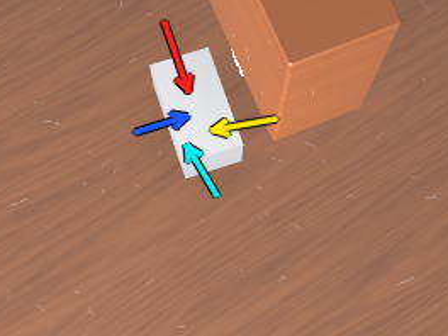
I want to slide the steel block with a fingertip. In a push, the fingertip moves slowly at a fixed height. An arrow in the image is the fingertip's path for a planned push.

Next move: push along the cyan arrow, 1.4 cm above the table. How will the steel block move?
It slides, and turns clockwise by about 15° (seen from above).
